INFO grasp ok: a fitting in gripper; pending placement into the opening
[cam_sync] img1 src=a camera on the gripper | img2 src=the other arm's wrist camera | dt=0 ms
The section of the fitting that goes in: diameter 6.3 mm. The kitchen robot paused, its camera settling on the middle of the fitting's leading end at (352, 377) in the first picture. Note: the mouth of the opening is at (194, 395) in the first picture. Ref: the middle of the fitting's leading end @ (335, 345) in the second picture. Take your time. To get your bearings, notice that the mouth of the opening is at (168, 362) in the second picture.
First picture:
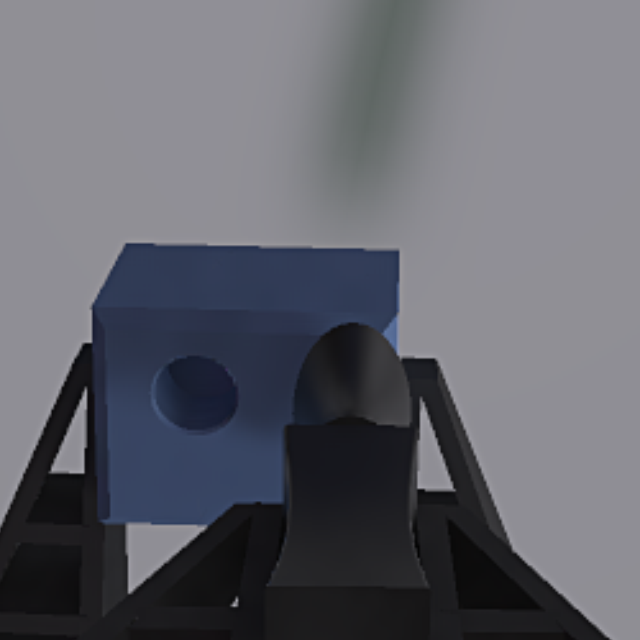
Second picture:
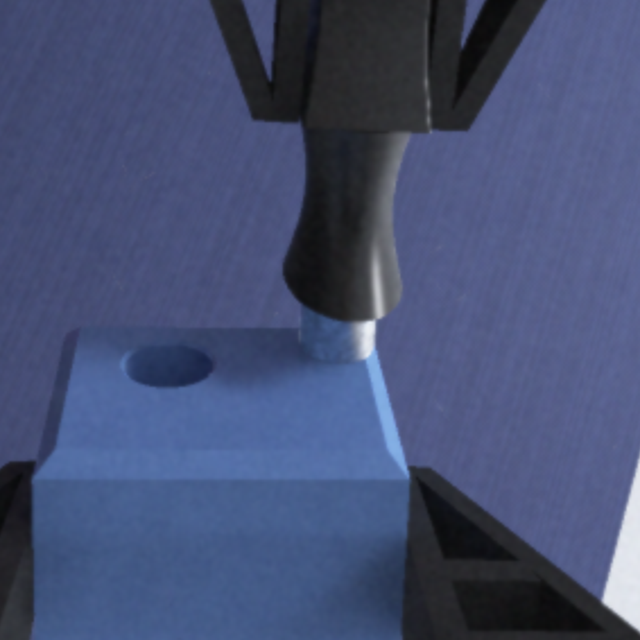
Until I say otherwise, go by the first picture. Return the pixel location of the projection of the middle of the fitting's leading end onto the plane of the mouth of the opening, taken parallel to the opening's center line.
(352, 375)
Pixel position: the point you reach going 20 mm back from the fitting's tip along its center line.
(349, 507)
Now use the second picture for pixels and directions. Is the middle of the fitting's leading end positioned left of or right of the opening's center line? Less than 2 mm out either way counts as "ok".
right
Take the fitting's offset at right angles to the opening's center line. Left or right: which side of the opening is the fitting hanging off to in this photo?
right
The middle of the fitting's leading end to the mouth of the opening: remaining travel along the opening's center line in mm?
0.4 mm
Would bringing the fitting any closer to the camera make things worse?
No
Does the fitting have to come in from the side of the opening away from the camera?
Yes
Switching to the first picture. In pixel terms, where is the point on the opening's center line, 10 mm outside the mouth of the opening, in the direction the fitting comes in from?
(175, 455)
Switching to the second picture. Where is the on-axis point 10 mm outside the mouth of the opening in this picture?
(170, 248)
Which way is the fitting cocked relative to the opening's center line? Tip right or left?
left
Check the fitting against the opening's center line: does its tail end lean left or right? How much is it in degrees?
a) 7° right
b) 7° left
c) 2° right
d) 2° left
c
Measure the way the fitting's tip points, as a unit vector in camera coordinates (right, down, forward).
[-0.06, 0.97, 0.22]
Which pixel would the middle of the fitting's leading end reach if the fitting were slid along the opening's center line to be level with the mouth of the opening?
(335, 349)
